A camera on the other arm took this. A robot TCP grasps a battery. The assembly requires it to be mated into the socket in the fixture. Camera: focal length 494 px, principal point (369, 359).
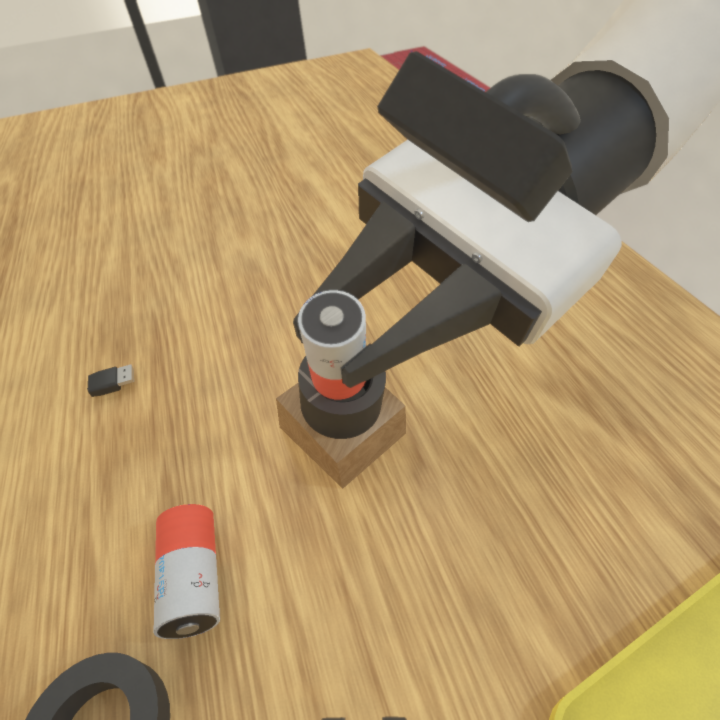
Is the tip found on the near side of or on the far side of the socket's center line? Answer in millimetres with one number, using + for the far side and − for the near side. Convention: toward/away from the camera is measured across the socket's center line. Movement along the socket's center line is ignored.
-1
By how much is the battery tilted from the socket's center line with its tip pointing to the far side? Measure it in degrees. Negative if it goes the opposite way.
7
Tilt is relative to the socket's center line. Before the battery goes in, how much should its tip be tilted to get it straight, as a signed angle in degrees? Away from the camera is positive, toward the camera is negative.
-7°
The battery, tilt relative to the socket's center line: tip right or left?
right
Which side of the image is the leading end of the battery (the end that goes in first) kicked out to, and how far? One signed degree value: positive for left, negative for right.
-4°
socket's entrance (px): (342, 375)
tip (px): (339, 374)
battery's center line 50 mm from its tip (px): (331, 317)
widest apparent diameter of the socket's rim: 58 px
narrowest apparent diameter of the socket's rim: 48 px
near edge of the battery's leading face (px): (338, 399)
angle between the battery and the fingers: 90°
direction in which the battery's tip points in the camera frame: [0.00, 0.47, 0.89]
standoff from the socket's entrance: 3 mm
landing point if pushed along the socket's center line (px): (338, 377)
